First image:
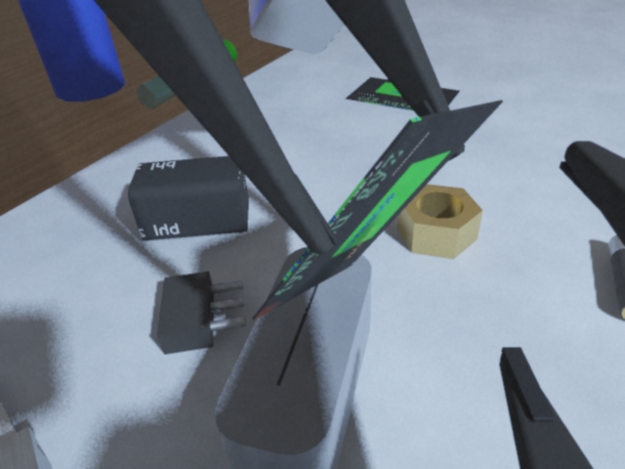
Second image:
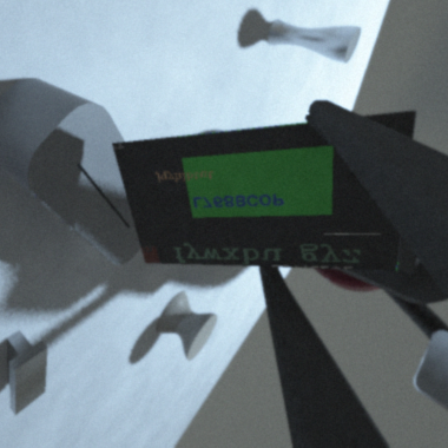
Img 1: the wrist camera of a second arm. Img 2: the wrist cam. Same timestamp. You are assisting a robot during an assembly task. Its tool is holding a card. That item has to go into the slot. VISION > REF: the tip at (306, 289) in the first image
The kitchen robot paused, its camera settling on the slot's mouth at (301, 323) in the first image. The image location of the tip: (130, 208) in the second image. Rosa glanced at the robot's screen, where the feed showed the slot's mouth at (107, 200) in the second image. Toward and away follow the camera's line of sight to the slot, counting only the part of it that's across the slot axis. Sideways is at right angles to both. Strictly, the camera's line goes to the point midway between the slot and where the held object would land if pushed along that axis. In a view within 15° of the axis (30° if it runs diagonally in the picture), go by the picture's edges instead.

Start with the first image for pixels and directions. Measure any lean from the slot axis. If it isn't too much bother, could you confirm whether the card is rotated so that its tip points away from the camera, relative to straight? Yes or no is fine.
Yes

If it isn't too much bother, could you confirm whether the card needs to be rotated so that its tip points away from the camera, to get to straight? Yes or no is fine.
No

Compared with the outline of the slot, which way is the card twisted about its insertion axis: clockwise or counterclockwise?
It's twisted clockwise.

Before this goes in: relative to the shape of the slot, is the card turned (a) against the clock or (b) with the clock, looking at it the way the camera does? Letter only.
b

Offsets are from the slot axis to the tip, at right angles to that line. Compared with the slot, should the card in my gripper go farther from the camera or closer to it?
It should go closer to the camera.

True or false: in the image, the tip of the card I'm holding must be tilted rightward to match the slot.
True

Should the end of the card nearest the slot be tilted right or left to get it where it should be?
right
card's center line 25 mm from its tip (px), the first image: (341, 249)
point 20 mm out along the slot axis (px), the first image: (297, 285)
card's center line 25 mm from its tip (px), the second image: (195, 206)
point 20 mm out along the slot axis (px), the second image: (143, 223)
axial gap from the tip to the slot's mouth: 14 mm
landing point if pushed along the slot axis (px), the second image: (105, 192)
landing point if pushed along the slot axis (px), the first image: (308, 315)
